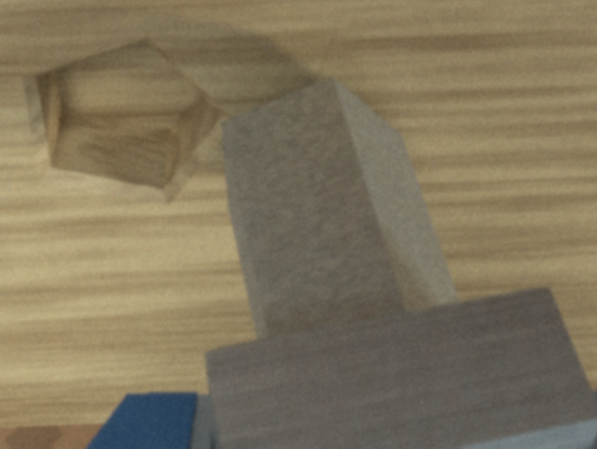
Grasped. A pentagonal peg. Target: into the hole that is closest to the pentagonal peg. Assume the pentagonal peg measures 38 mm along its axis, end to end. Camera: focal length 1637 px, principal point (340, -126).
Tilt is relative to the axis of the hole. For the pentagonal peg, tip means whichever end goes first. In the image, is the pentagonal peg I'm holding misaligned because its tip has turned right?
No
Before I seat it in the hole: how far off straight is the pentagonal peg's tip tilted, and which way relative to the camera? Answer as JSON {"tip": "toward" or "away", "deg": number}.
{"tip": "toward", "deg": 4}
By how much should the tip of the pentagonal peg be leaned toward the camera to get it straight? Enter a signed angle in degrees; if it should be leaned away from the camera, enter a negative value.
-4°
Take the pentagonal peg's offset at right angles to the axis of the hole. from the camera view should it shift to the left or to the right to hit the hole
to the left
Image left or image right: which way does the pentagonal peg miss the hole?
Image right
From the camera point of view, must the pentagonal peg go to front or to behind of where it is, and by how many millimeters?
To behind, 1.2 mm
